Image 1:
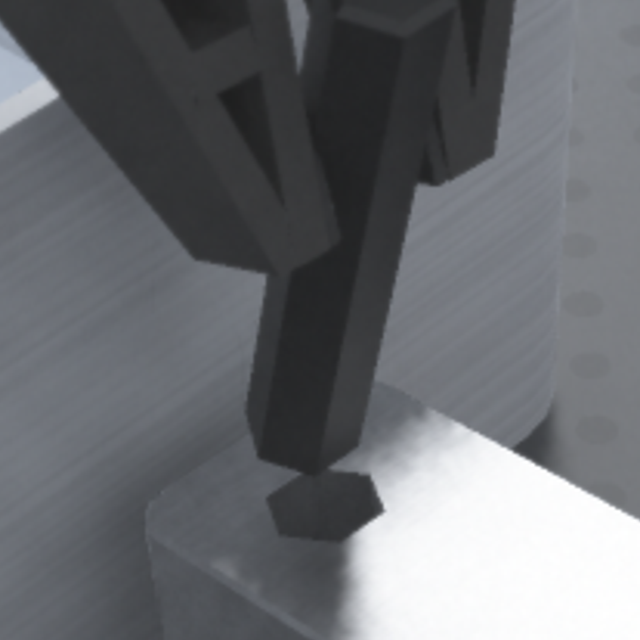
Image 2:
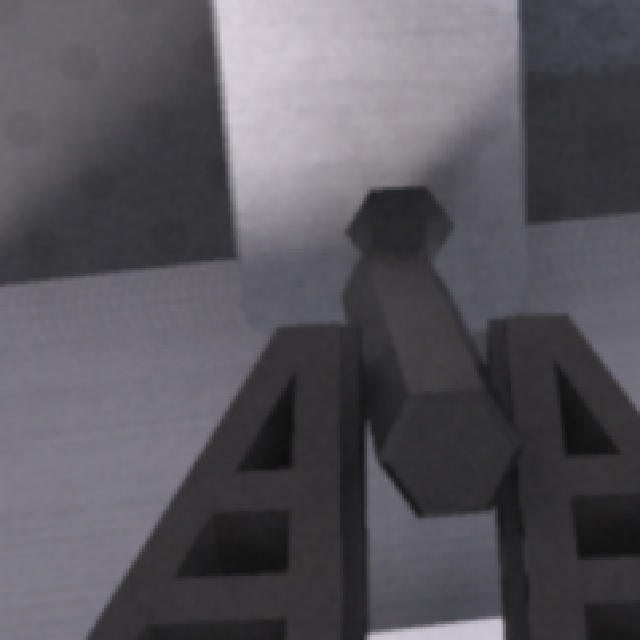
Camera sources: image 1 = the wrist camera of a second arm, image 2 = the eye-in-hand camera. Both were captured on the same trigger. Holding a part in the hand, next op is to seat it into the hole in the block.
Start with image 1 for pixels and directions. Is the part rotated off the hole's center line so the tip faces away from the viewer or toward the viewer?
Away
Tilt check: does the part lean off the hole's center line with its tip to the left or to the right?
Left
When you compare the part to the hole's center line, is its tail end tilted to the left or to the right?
Right
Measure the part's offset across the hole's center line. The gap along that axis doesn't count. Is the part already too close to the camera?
No
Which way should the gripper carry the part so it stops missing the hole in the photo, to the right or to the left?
It should carry it to the right.
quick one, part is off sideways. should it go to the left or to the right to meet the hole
to the right
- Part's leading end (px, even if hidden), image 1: [300, 433]
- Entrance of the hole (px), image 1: [325, 504]
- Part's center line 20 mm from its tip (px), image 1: [331, 272]
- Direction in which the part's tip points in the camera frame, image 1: [-0.11, 0.55, 0.83]
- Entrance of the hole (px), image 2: [400, 229]
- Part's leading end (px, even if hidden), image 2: [393, 289]
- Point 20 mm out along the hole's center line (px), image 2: [412, 354]
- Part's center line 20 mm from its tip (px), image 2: [412, 342]
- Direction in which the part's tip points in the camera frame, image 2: [-0.12, -0.16, 0.98]
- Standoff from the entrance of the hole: 4.9 mm
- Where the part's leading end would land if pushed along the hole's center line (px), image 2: [390, 260]
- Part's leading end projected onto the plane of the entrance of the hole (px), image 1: [306, 482]
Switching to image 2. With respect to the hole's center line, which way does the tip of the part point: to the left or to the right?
Left
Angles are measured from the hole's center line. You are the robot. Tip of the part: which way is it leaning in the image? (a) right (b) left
b
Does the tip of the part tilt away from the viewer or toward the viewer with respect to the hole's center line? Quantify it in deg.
20° away
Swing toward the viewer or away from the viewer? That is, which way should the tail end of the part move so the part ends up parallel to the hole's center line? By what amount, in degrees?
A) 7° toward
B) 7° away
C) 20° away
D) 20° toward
C
